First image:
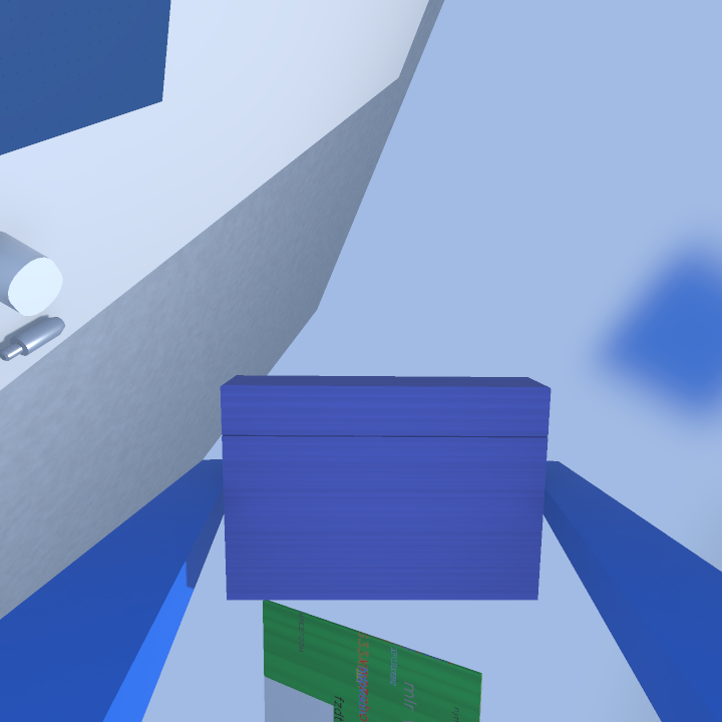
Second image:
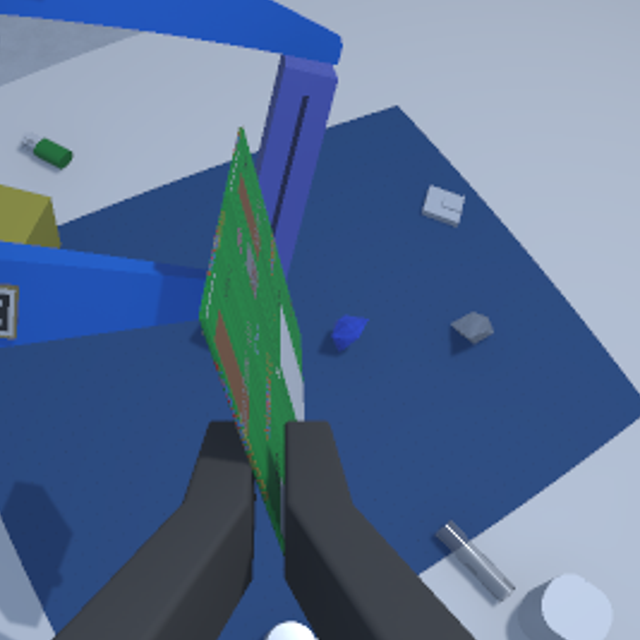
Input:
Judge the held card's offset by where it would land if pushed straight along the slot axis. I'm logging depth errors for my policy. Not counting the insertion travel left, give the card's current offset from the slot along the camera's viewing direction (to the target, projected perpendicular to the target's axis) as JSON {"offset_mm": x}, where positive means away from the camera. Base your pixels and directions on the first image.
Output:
{"offset_mm": -1}
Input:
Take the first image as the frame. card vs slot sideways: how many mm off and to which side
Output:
4 mm, left
